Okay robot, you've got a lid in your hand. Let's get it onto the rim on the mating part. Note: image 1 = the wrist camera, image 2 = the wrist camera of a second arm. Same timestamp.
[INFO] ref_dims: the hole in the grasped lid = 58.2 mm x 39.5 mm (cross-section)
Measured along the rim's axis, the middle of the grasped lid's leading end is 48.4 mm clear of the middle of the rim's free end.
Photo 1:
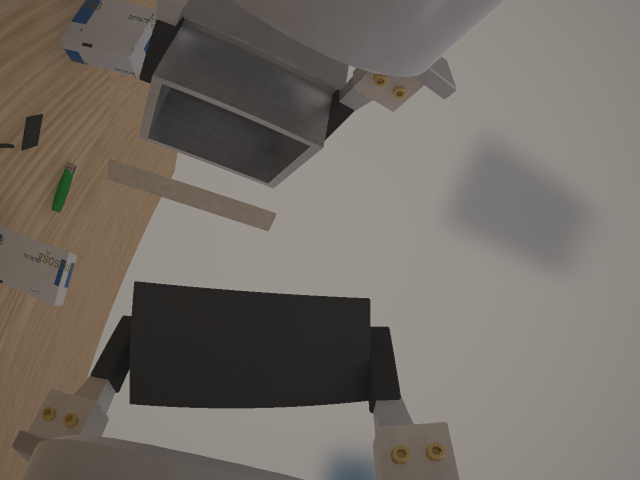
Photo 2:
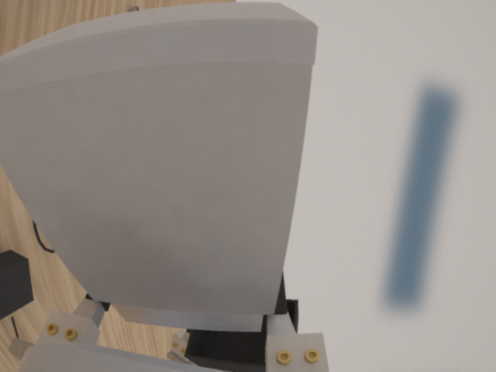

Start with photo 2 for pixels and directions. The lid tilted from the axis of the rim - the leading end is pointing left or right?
left
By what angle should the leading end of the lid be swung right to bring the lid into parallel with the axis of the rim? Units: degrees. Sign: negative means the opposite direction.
10
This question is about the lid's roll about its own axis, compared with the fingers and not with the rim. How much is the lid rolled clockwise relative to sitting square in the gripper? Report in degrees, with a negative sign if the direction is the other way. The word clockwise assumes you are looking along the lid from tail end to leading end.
24
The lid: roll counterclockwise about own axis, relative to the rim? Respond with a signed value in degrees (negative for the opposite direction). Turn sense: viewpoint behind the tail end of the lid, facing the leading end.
8
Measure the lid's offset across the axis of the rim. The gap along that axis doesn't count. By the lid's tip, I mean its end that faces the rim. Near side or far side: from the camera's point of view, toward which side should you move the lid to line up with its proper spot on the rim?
Far side
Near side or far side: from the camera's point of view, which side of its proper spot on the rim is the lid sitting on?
Near side
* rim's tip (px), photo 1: (222, 140)
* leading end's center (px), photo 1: (243, 298)
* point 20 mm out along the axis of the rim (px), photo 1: (205, 192)
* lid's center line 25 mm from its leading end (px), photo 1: (241, 380)
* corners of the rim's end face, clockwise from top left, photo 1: (152, 75), (323, 147), (273, 188), (138, 137)
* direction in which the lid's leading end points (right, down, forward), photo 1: [0.02, -0.97, 0.24]
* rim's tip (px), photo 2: (195, 289)
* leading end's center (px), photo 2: (241, 329)
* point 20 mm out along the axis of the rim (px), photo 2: (201, 308)
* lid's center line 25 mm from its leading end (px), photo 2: (248, 341)
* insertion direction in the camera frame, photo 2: [-0.01, -0.76, -0.65]
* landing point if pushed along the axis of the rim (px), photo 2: (240, 291)
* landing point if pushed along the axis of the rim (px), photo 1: (274, 161)
